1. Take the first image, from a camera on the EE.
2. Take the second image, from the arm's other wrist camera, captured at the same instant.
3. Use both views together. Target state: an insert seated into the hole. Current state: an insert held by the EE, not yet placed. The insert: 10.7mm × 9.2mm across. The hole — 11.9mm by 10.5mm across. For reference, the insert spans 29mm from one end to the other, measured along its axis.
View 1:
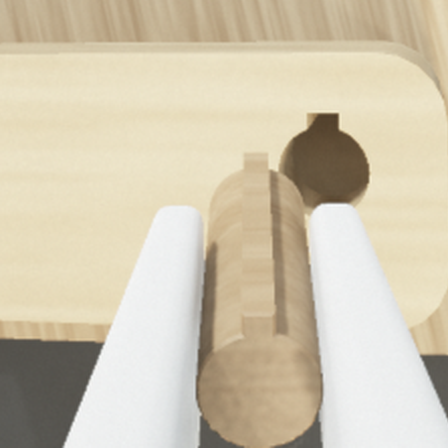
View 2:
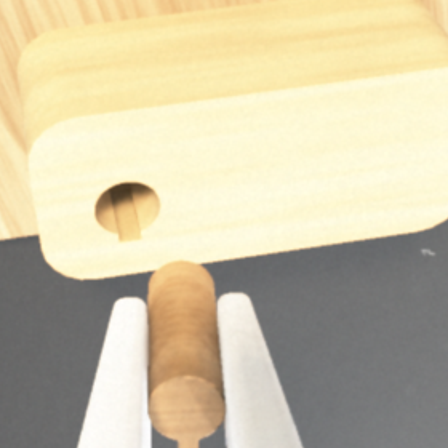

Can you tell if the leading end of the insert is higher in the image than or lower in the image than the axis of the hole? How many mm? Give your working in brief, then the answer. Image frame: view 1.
Tip at [256, 210], hole at [323, 172]
Gap along the axis ≈ 19.9 mm
Pushed straight in, it lands at [281, 175]
Its miss has a component of 4.5 px down in the image
Scale that way ≈ 8.87 px/mm
Offset = 4.5 / 8.87 = 0.5 mm
Answer: 0.5 mm lower

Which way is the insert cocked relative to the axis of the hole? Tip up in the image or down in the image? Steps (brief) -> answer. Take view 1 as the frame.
Tip at [256, 210]
20 mm back along its center line: [258, 323]
If it were straight, that would be at [220, 261]
The difference has a component of 63.2 px down in the image
At about 12.91 px/mm, that's 63.2 / 12.91 = 4.9 mm
Its tail end leans asin(4.9 / 20) = 14° that way, so its tip points up in the image
Answer: Up

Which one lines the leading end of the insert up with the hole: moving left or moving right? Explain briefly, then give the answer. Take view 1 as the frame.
Tip at [256, 210], hole at [323, 172]
Gap along the axis ≈ 19.9 mm
Pushed straight in, it lands at [281, 175]
Its miss has a component of 42.1 px left
Scale that way ≈ 8.7 px/mm
Offset = 42.1 / 8.7 = 4.8 mm
Answer: Right

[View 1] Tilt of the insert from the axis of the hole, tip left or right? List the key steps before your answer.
Tip at [256, 210]
20 mm back along its center line: [258, 323]
If it were straight, that would be at [220, 261]
The difference has a component of 36.8 px right
At about 12.47 px/mm, that's 36.8 / 12.47 = 3.0 mm
Its tail end leans asin(3.0 / 20) = 9° that way, so its tip points left
Answer: Left
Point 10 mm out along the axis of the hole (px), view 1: [315, 188]
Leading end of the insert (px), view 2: [181, 288]
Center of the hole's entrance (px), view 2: [127, 208]
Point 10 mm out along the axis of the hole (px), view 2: [136, 250]
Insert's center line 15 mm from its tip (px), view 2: [183, 345]
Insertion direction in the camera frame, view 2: [-0.15, -0.68, 0.71]
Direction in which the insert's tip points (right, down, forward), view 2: [0.01, -0.50, 0.87]
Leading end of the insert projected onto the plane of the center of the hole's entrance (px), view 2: [158, 202]

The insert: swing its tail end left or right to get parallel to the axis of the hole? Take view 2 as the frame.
Right

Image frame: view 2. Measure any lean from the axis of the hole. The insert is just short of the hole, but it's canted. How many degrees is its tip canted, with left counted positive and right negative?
-6°
